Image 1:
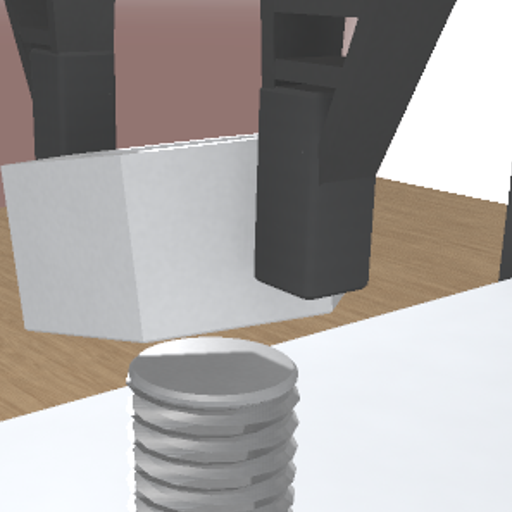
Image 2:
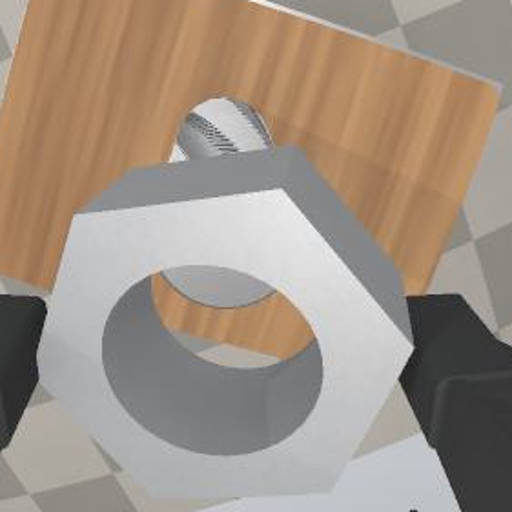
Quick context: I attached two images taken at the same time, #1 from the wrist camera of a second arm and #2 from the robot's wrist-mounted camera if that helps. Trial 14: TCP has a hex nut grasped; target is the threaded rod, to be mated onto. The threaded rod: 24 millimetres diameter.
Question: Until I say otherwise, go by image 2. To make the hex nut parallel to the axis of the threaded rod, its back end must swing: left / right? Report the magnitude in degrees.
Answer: right, 11 degrees

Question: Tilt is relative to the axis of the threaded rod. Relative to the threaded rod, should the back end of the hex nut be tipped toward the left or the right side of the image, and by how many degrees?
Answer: Toward the right side, 11 degrees

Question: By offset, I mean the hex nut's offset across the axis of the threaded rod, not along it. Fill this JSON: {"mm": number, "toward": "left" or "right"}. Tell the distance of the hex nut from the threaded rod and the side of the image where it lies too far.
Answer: {"mm": 1, "toward": "right"}

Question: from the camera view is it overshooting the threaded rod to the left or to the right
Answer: to the right

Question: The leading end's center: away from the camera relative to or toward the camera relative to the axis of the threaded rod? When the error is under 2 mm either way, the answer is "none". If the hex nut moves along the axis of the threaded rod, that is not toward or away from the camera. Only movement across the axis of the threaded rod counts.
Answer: away

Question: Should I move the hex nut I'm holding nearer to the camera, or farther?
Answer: I should move it nearer.
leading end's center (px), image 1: x=196, y=304
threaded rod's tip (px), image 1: x=213, y=364
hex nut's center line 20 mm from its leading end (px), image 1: x=179, y=147
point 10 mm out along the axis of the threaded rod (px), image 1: x=214, y=293
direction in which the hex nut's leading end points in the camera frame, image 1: [0.11, 0.97, 0.22]
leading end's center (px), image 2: x=238, y=291
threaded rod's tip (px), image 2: x=226, y=241
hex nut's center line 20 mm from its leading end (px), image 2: x=209, y=366
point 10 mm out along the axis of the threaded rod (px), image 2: x=227, y=266
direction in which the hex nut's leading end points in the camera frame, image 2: [0.18, -0.19, 0.97]
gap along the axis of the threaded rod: 10 mm
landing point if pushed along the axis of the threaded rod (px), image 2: x=236, y=265
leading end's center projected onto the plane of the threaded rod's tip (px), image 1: x=196, y=373
